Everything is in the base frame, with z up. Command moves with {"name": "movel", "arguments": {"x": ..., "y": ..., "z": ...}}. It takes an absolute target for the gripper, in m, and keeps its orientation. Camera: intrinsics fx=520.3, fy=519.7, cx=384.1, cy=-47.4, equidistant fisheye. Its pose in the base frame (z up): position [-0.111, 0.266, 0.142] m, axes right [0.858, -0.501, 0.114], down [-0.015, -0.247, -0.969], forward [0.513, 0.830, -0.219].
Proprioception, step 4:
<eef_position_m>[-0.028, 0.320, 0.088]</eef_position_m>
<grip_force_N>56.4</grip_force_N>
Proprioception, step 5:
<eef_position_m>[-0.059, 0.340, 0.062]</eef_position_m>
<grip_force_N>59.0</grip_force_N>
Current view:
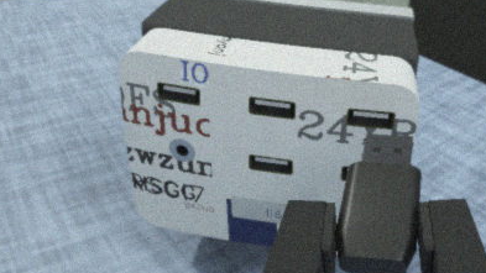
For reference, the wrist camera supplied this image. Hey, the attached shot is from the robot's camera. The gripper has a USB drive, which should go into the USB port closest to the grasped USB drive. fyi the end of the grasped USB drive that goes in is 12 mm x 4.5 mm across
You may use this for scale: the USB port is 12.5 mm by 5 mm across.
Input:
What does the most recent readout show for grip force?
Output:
59.0 N
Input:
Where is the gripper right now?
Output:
[-0.059, 0.340, 0.062]
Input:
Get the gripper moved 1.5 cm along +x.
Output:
{"name": "movel", "arguments": {"x": -0.044, "y": 0.340, "z": 0.062}}
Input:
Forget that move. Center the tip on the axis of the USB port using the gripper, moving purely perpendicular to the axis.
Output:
{"name": "movel", "arguments": {"x": -0.063, "y": 0.342, "z": 0.062}}
